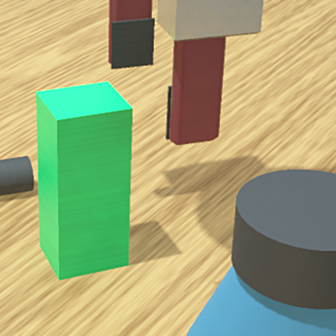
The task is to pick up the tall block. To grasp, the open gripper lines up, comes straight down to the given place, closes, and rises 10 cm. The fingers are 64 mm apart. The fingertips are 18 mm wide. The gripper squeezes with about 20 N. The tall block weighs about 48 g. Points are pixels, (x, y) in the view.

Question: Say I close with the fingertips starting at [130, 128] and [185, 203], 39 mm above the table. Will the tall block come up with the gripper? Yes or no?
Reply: No
